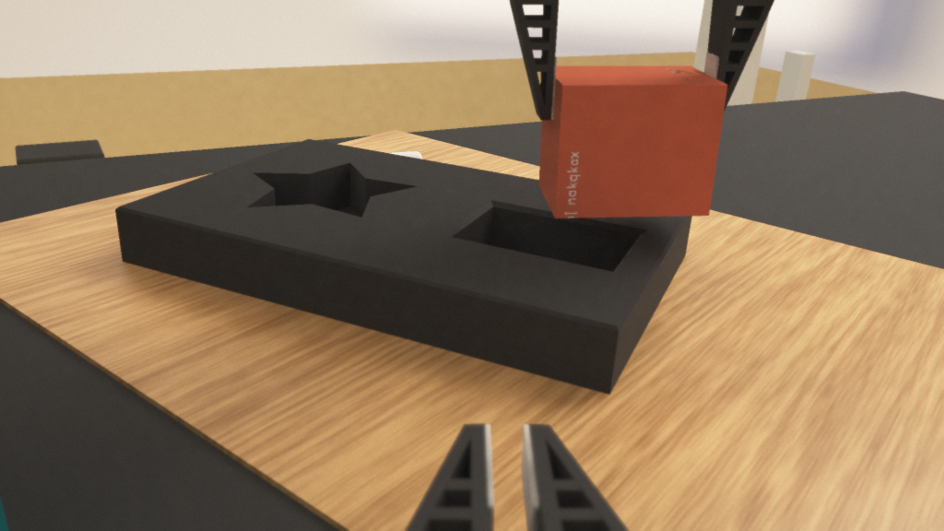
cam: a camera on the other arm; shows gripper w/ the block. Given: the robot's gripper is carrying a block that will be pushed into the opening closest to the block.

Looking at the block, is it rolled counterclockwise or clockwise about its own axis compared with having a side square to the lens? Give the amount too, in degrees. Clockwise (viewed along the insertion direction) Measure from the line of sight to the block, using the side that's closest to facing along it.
counterclockwise, 16°
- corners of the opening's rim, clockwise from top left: x=448, y=234, x=493, y=202, x=640, y=230, x=611, y=269
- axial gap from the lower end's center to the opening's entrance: 12.6 mm
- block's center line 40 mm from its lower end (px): x=629, y=94
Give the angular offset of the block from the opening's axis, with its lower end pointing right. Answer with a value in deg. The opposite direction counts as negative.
2
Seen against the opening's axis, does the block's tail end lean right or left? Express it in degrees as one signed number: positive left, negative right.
2
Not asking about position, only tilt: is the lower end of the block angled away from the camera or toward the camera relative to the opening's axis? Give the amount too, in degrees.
away, 1°
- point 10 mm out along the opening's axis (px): x=549, y=207
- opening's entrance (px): x=546, y=232
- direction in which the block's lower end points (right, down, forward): [-0.01, 0.91, 0.41]
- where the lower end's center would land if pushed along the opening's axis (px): x=615, y=231
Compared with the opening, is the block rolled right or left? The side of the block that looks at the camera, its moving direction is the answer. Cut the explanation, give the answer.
right
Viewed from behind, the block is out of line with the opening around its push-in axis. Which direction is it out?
Counterclockwise
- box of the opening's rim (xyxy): [448, 202, 640, 269]
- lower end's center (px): x=619, y=200
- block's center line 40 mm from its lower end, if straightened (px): x=633, y=94
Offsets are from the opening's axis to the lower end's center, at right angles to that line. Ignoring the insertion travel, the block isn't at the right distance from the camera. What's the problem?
It's too far from the camera.
